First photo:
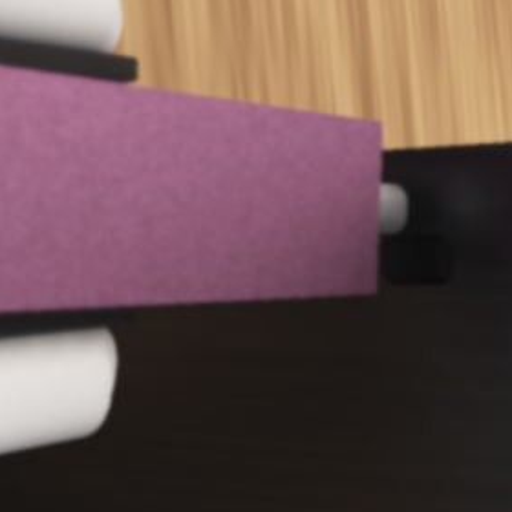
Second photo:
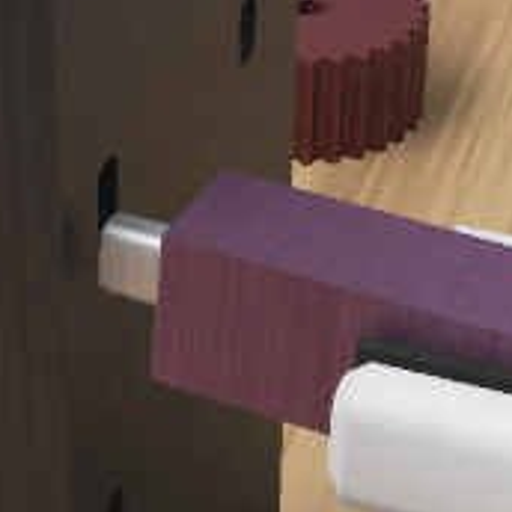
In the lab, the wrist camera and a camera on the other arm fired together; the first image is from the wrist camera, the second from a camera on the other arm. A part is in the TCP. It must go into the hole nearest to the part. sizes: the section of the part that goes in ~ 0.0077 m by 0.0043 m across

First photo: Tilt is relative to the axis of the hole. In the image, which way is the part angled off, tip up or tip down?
Tip down

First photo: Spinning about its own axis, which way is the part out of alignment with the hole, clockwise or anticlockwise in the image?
It's out clockwise.

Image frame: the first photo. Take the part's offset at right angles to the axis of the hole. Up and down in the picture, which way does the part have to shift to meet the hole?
Down

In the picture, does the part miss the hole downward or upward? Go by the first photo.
It misses upward in the picture.

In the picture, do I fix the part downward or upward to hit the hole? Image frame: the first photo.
Fix it downward in the picture.

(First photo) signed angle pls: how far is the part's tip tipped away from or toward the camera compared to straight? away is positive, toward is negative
-3°

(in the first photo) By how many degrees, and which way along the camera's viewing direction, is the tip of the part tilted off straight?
3° toward the camera

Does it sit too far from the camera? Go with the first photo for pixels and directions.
Yes.

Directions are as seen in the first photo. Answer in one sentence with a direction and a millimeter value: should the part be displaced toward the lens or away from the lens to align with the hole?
It should be displaced 3 mm toward the lens.
